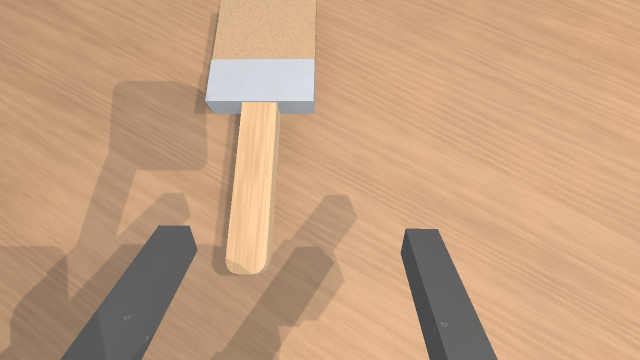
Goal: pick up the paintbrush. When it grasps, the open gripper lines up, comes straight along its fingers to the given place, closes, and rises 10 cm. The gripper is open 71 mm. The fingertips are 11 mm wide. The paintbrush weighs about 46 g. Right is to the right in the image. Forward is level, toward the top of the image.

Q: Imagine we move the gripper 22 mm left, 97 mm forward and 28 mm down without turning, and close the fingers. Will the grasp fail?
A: No.

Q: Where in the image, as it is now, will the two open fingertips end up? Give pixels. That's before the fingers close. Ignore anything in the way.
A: [200, 58] and [332, 58]

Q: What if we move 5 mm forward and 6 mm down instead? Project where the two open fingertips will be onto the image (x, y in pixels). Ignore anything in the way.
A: [204, 224] and [397, 226]

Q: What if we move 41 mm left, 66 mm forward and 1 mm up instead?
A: [115, 75] and [286, 75]
